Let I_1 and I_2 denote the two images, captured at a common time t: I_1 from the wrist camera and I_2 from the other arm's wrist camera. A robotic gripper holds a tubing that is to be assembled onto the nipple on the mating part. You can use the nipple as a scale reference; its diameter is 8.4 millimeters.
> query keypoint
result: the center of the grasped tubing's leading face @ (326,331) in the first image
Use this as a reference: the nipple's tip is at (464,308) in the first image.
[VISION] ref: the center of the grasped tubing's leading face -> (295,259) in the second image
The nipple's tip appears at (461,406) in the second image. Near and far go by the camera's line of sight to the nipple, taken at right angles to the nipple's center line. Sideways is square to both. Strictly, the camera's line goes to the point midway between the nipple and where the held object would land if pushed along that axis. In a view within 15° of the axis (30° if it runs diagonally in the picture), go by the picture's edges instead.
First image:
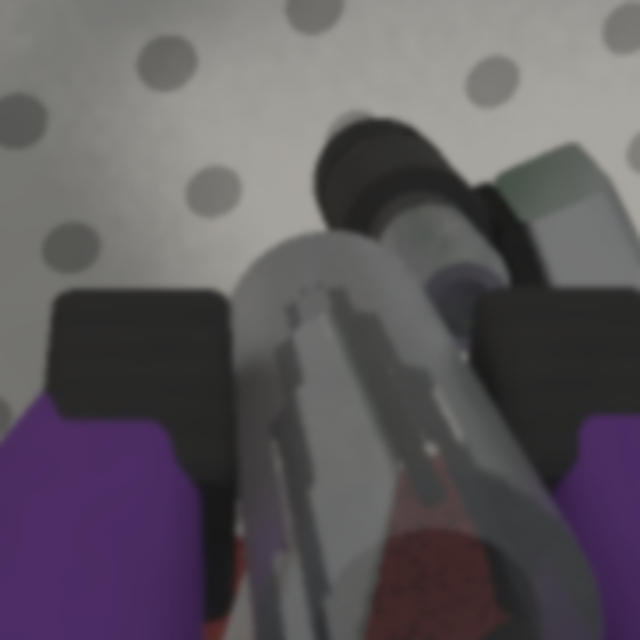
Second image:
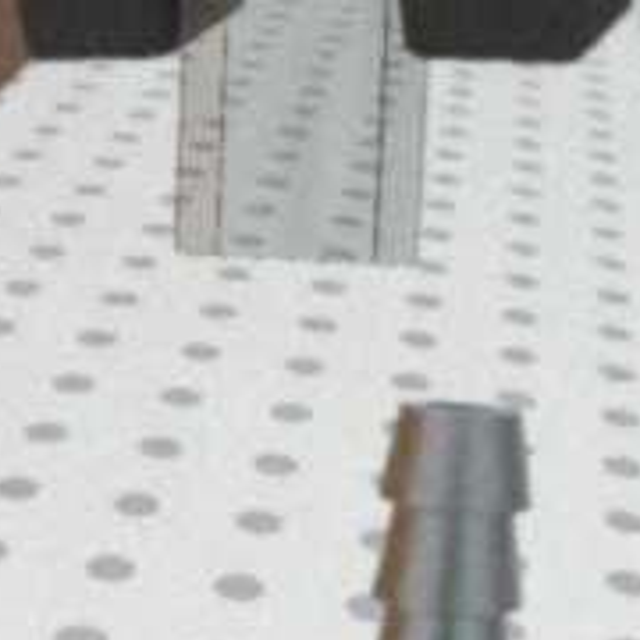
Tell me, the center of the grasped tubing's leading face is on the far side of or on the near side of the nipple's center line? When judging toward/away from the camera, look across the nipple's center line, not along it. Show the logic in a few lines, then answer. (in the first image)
The first image: leading end at (326,331), nipple at (464,308)
The second image: leading end at (295,259), nipple at (461,406)
Let g be the gap along the axis, d the offset away from the first image's camera, and s the offset to the right in the first image
s ≈ -8.9 mm
In the first image it looks -3.7 mm out along the axis: 0.3 g + 0.95 d + 0.12 s = -3.7
In the second image it looks 7.5 mm out along the axis: 1.0 g - 0.08 d + 0.01 s = 7.5
Solving: g = 7.2 mm, d = -5.0 mm
So: near side

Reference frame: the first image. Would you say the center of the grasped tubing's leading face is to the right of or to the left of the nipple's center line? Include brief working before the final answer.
Leading end at (326,331), nipple at (464,308)
Gap along the axis ≈ 7.2 mm
Pushed straight on, it lands at (317,303)
Its miss has a component of 129.1 px left
Scale that way ≈ 14.48 px/mm
Offset = 129.1 / 14.48 = 8.9 mm
So: left
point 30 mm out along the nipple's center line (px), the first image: (565,456)
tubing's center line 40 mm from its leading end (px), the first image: (415,595)
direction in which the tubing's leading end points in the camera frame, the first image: [-0.06, -0.16, 0.99]
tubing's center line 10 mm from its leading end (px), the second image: (304,80)
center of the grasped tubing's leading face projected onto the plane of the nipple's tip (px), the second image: (289,388)

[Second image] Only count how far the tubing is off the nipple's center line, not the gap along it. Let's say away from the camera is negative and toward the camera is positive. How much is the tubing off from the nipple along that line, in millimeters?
-4.3 mm

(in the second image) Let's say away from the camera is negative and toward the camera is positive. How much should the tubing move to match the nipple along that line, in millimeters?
+4.3 mm
